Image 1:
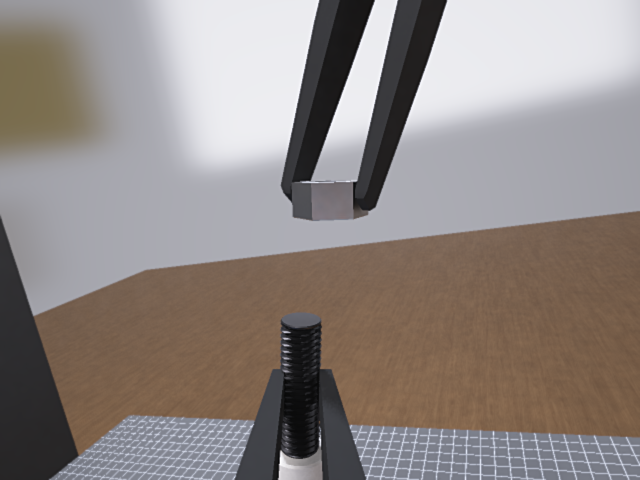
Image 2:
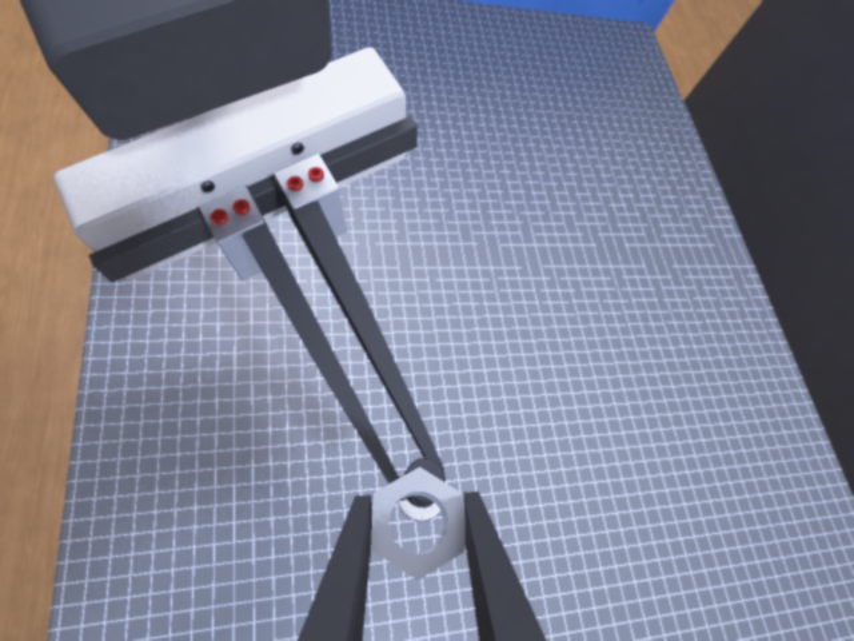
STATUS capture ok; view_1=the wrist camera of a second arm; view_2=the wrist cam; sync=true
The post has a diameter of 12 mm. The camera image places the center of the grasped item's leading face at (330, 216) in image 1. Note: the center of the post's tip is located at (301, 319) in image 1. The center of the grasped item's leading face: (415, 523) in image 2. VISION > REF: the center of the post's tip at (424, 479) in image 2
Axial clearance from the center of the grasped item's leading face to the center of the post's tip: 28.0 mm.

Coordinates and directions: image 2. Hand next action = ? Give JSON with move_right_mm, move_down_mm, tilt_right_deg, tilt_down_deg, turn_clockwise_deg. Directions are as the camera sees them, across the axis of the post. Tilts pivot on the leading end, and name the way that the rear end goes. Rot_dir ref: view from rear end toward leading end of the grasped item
{"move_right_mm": 2.5, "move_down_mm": -12.4, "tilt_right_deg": -3, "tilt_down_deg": 0, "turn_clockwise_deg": 0}
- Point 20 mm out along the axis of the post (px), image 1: (302, 249)
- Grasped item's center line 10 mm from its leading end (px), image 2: (418, 522)
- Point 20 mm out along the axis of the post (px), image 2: (426, 470)
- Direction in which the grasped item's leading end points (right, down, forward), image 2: [-0.08, 0.37, 0.93]
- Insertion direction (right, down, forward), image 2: [-0.02, 0.36, 0.93]
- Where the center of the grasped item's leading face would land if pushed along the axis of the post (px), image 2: (415, 526)
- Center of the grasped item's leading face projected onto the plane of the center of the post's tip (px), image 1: (328, 307)
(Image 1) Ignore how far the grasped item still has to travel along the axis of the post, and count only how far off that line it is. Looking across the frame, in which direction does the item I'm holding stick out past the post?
To the right.
